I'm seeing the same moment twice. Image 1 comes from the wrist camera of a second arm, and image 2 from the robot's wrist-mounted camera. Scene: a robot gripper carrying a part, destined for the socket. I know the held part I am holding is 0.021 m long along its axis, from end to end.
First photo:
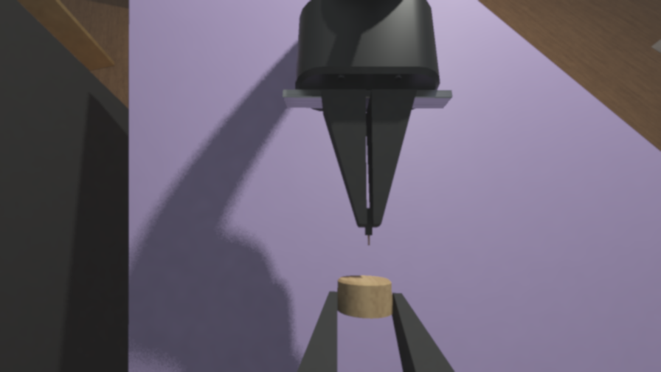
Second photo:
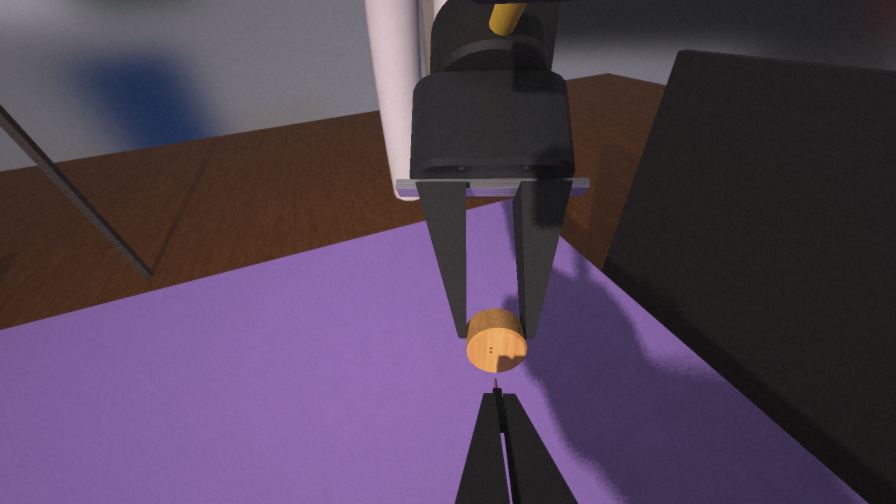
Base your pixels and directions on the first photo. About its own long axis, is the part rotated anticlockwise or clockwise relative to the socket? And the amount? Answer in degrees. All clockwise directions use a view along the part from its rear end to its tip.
Hard to tell from this view: probably between 24 deg clockwise and 19 deg anticlockwise. I'd look again from closer, or from another side.

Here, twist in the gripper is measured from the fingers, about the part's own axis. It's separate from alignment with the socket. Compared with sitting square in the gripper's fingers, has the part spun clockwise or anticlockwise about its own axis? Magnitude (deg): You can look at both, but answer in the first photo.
Hard to tell from this view: somewhere between 28 deg clockwise and 15 deg anticlockwise. A closer look or another angle would help.
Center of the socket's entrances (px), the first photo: (369, 279)
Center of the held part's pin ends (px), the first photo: (368, 245)
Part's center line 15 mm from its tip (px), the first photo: (368, 219)
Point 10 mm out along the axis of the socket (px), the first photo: (369, 260)
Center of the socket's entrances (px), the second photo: (491, 350)
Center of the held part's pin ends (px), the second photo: (495, 380)
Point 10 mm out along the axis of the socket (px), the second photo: (493, 366)
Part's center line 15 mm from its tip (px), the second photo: (499, 412)
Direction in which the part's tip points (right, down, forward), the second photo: [0.03, -0.46, 0.89]
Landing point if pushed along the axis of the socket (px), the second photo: (491, 350)
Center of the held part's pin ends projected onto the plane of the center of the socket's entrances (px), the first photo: (369, 279)

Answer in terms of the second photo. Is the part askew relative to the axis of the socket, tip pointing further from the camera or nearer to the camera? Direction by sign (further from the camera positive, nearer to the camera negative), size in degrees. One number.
0

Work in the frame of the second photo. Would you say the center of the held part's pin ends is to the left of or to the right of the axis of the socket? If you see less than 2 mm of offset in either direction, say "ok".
ok

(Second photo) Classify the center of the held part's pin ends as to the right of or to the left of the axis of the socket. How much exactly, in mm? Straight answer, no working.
0 mm
